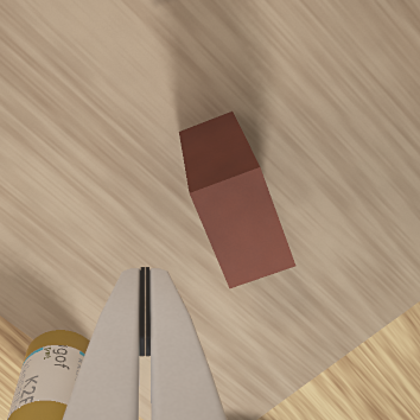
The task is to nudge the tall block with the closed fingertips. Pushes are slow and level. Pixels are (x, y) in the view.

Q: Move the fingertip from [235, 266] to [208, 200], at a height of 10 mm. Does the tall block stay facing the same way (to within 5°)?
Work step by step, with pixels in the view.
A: In the view, it goes mostly up.
The center of mass is at [231, 191]. Projected to the push's height, it's at [223, 168].
The push's line passes left of the center of mass.
Pushing up, left of the center of mass, turns it clockwise.
Answer: No.
